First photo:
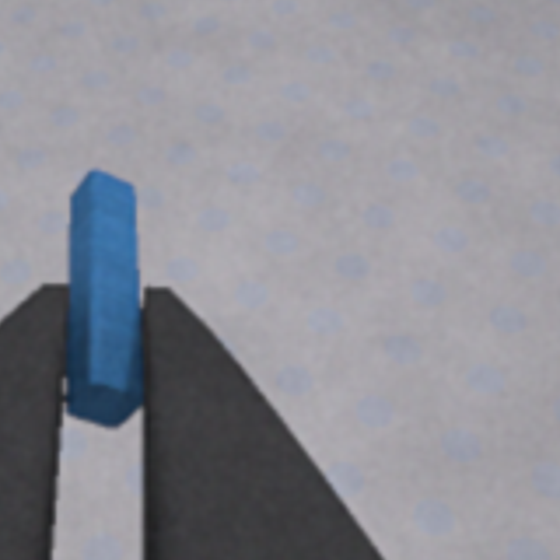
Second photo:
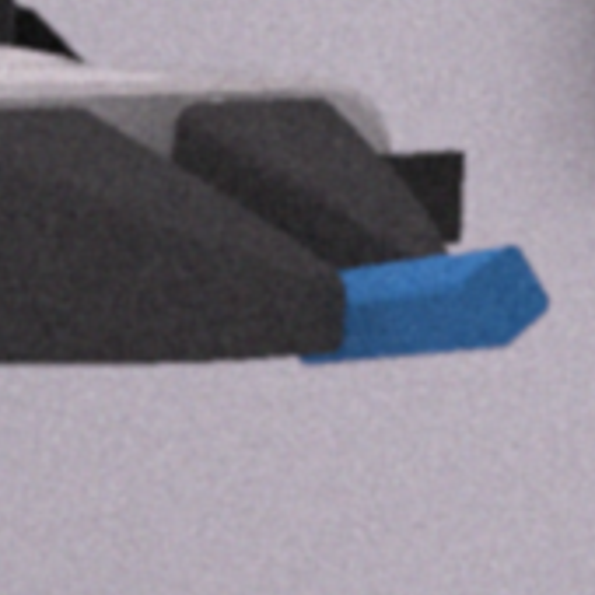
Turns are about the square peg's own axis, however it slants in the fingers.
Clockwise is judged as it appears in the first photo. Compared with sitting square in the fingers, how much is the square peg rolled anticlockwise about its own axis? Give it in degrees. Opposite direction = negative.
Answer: -30
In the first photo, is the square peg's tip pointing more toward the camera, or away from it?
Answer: away
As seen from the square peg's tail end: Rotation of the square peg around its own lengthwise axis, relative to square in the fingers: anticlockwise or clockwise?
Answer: clockwise
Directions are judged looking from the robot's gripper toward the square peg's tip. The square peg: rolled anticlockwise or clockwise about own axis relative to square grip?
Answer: clockwise
